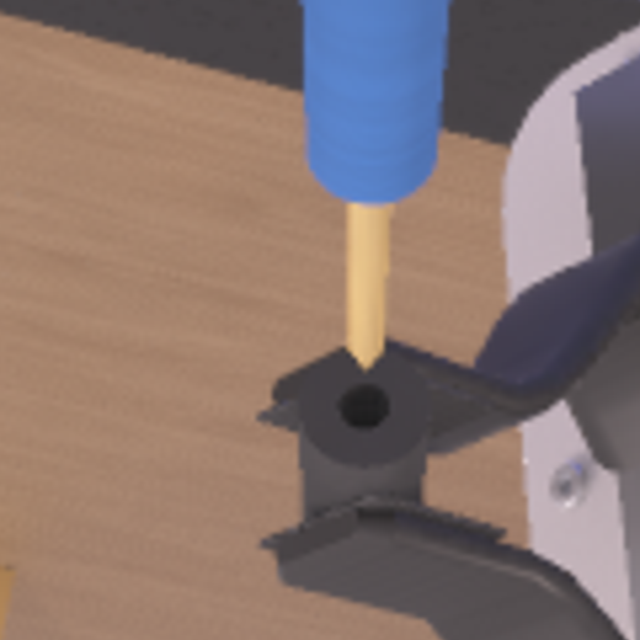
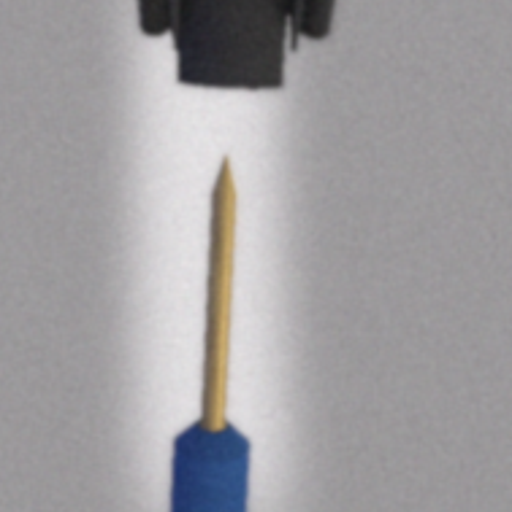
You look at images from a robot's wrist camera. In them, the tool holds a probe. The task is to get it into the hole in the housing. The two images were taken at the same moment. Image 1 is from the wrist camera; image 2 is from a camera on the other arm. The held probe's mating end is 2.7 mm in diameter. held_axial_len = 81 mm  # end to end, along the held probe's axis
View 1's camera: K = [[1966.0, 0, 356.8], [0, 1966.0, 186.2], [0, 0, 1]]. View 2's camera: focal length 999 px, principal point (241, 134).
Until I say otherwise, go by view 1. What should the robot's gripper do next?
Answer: It's lined up and straight, so slide it straight in.
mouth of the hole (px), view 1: (364, 406)
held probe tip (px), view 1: (365, 367)
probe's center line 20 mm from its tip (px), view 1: (369, 230)
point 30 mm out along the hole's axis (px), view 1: (370, 204)
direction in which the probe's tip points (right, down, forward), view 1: [-0.01, 0.52, 0.85]
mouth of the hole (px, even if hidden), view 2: (229, 84)
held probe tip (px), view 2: (226, 153)
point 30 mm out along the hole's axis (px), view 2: (214, 382)
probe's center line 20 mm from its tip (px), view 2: (216, 351)
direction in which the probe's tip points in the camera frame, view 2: [0.05, -0.99, -0.15]
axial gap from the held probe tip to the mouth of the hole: 7 mm
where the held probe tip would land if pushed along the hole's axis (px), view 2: (229, 84)
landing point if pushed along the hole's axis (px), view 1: (364, 406)
